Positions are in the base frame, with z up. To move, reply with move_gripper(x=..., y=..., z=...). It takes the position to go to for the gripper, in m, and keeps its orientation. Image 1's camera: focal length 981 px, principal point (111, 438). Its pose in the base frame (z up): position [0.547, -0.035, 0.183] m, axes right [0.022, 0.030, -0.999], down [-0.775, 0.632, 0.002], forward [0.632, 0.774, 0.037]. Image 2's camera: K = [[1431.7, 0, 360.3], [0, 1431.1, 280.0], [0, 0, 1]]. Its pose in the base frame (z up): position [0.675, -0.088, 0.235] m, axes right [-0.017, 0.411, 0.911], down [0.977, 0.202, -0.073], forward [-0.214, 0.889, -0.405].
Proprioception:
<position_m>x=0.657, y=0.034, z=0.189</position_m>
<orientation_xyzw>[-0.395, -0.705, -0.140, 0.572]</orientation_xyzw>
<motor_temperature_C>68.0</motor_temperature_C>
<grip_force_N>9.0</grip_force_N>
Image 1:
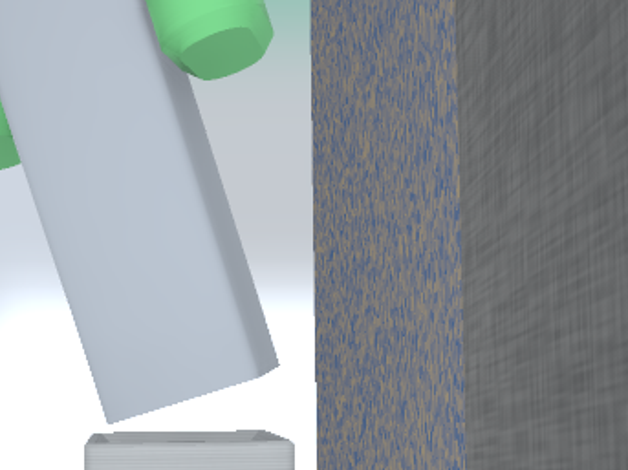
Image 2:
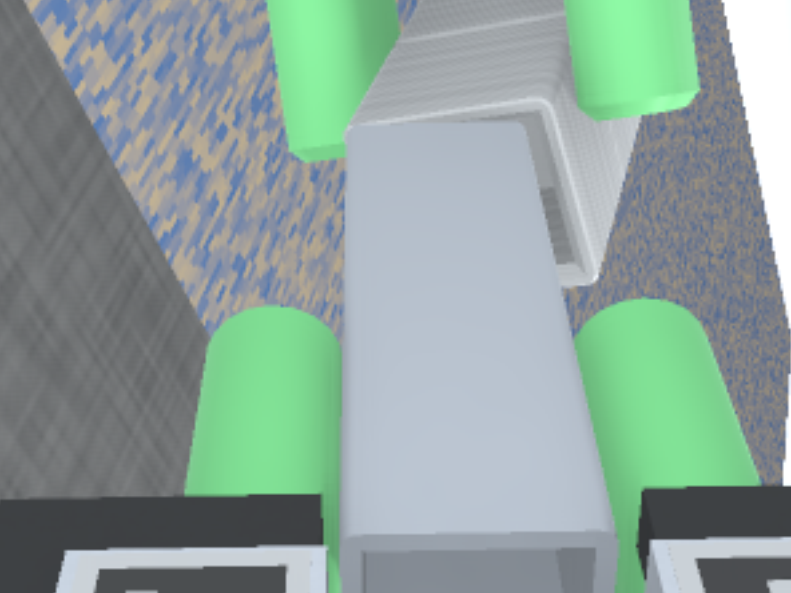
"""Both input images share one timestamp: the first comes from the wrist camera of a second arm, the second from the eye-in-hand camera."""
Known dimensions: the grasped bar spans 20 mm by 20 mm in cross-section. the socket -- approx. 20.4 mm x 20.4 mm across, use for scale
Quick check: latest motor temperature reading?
68.0 C
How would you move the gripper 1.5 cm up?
move_gripper(x=0.657, y=0.034, z=0.204)
